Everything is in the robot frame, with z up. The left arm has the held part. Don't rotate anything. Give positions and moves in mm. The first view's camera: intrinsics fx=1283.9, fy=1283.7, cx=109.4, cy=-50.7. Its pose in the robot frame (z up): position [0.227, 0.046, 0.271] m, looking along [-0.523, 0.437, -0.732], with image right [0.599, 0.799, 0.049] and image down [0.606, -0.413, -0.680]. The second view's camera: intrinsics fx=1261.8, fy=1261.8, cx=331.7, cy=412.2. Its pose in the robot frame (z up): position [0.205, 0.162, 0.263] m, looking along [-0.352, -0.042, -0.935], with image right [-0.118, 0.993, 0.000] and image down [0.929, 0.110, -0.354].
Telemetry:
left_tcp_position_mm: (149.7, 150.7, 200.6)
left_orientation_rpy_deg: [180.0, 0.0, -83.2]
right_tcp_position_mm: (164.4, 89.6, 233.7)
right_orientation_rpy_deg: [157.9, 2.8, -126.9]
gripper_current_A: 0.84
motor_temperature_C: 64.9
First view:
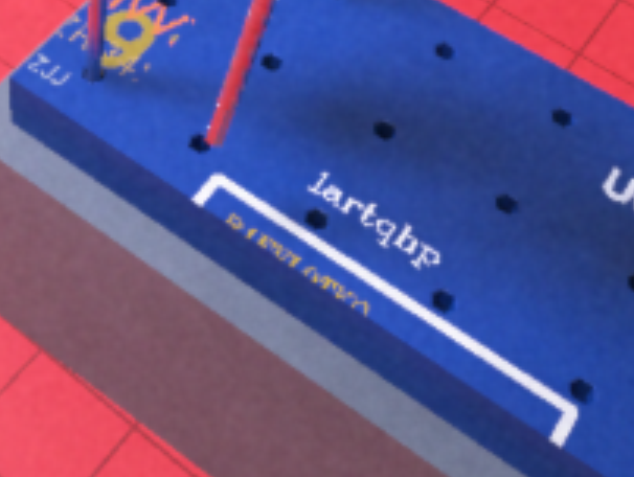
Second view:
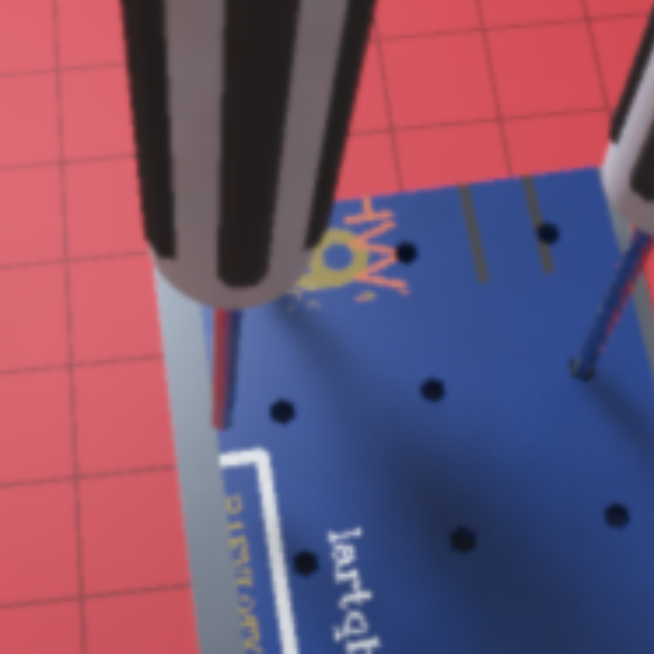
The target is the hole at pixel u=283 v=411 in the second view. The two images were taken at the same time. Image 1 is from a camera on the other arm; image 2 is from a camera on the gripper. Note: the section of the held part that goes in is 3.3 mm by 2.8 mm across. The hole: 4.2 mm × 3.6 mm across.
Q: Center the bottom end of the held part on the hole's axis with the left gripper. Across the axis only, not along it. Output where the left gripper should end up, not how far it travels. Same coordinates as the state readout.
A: (140.7, 157.5, 200.6)
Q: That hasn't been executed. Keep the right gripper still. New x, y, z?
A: (164.4, 89.6, 233.7)
